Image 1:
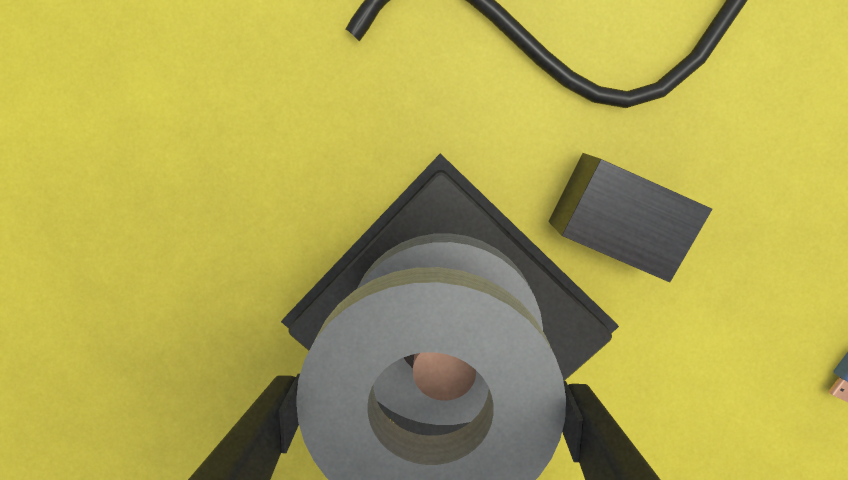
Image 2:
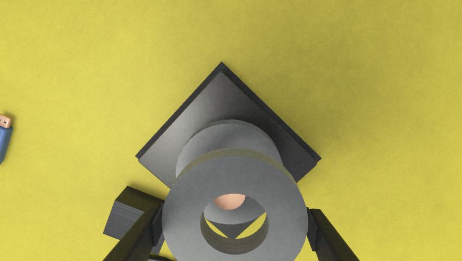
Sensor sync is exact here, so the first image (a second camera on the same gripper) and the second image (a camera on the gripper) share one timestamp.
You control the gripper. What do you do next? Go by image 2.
It's lined up and straight, so slide it straight on.

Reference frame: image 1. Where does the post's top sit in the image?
[444, 372]

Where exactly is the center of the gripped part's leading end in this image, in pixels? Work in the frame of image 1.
[431, 384]

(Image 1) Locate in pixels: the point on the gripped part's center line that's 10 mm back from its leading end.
[430, 406]

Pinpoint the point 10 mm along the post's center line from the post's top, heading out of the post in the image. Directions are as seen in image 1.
[444, 390]

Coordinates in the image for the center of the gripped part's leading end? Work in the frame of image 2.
[234, 211]

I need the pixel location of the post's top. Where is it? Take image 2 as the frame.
[228, 194]

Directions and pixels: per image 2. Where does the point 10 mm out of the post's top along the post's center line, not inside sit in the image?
[227, 203]

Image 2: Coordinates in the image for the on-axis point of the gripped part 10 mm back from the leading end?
[234, 222]

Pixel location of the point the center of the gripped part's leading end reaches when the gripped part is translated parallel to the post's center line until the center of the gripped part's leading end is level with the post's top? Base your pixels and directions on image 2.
[235, 199]

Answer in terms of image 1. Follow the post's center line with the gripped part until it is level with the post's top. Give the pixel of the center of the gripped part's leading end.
[431, 362]
